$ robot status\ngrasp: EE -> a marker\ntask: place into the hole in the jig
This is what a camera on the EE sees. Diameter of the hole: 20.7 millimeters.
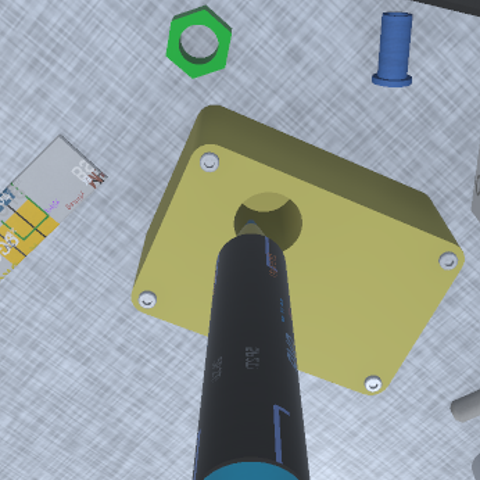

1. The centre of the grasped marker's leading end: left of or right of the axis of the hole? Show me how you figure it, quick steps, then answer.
Leading end at [251, 222], hole at [268, 224]
Gap along the axis ≈ 3.5 mm
Pushed straight in, it lands at [250, 217]
Its miss has a component of 16.8 px left
Scale that way ≈ 3.33 px/mm
Offset = 16.8 / 3.33 = 5.0 mm
Final answer: Left

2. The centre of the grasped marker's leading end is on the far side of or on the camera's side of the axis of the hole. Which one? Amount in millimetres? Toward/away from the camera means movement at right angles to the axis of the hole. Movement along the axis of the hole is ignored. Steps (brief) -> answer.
Leading end at [251, 222], hole at [268, 224]
Gap along the axis ≈ 3.5 mm
Pushed straight in, it lands at [250, 217]
Its miss has a component of 7.6 px towards the camera
Scale that way ≈ 3.04 px/mm
Offset = 7.6 / 3.04 = 2.5 mm
Final answer: 2.5 mm to the camera's side

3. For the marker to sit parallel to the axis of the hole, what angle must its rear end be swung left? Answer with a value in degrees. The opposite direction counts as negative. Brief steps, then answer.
Leading end at [251, 222]
50 mm back along its center line: [251, 294]
If it were straight, that would be at [255, 309]
The difference has a component of 2.9 px left
At about 4.26 px/mm, that's 2.9 / 4.26 = 0.7 mm
Its rear end leans asin(0.7 / 50) = 1° that way, so its leading end points right
Final answer: -1

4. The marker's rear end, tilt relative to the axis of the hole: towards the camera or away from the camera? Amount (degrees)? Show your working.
Leading end at [251, 222]
50 mm back along its center line: [251, 294]
If it were straight, that would be at [255, 309]
The difference has a component of 14.2 px towards the camera
At about 3.71 px/mm, that's 14.2 / 3.71 = 3.8 mm
Its rear end leans asin(3.8 / 50) = 4° that way, so its leading end points away from the camera
Final answer: 4° towards
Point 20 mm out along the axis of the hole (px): [271, 253]
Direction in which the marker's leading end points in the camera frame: [0.00, -0.33, 0.94]
